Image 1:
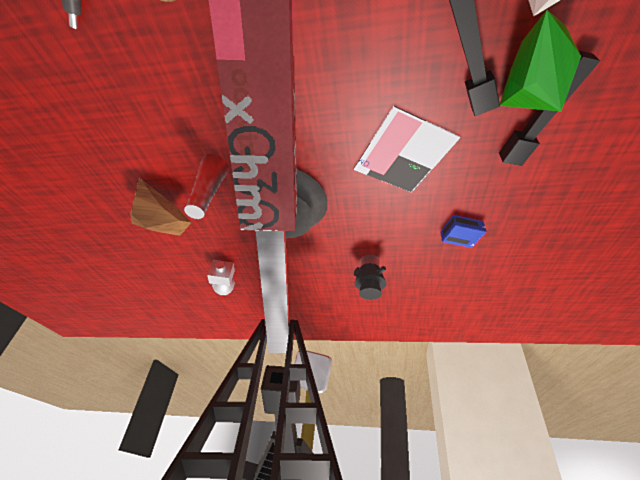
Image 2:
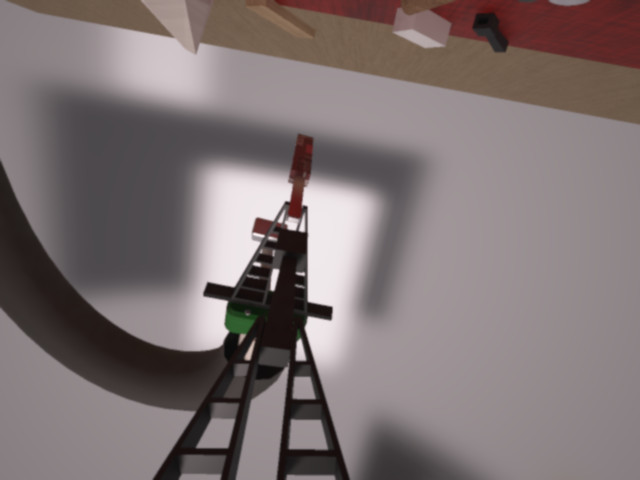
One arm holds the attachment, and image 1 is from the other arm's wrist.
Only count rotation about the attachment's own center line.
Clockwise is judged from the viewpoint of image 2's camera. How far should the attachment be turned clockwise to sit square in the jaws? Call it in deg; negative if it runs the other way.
-9
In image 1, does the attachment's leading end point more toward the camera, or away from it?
toward
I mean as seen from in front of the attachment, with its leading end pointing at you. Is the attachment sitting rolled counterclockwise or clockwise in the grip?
counterclockwise
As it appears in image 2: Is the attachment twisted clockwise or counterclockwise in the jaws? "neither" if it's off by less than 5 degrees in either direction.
clockwise
